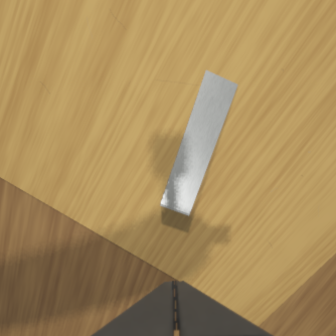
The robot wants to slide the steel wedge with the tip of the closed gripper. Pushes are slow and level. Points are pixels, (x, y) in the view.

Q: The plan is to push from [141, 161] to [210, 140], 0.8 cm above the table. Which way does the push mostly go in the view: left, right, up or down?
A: right

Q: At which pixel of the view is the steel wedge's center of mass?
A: [190, 164]

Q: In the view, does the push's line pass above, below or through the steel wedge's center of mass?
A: Above it

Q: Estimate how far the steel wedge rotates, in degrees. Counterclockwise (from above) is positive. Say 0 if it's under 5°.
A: -31
